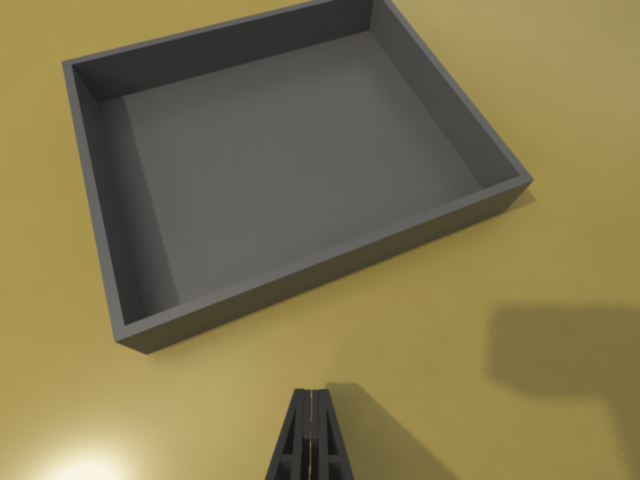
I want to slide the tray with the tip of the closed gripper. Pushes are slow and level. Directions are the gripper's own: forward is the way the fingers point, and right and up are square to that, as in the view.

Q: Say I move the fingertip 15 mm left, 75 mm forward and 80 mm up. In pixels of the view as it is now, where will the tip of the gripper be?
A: (283, 151)

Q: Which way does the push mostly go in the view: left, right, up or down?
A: up

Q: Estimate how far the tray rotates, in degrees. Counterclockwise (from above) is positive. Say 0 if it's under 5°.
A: 0

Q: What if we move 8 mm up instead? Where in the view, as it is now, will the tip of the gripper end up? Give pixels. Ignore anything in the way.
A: (311, 391)

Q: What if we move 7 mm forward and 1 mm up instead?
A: (311, 392)
